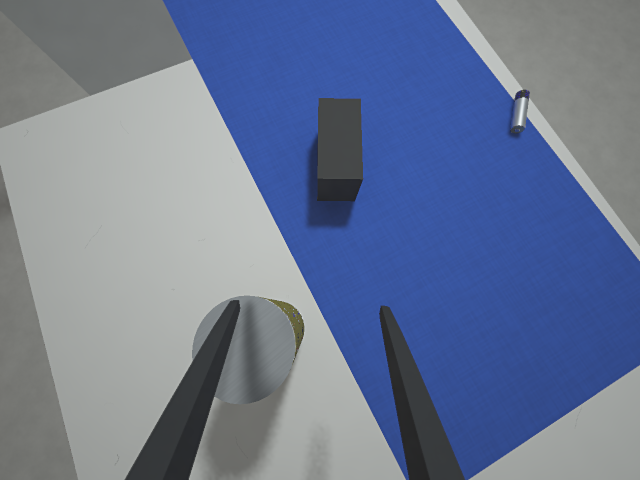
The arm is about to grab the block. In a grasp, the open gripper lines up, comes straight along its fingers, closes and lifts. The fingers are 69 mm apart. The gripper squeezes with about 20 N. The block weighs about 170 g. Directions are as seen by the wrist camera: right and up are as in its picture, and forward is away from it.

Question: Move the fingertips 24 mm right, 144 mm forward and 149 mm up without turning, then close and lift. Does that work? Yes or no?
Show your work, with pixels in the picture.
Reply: Open fingertips: (304, 122) and (373, 125)
Their height above the table: 42 mm
Way in: clear.
The fingers overlap it by 21 mm from their tips.
Width at the pads: 41 mm
Once gripped, the pads press on it head-on.
Weight: about 170 g
Center of mass: (337, 152)
The pads can hold that.
Answer: Yes

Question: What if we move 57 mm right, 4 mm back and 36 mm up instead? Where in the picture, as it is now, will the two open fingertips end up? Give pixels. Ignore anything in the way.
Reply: (357, 231) and (501, 237)

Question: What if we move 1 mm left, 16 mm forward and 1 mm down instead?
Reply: (245, 300) and (371, 304)

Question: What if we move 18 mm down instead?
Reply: (239, 340) and (379, 345)
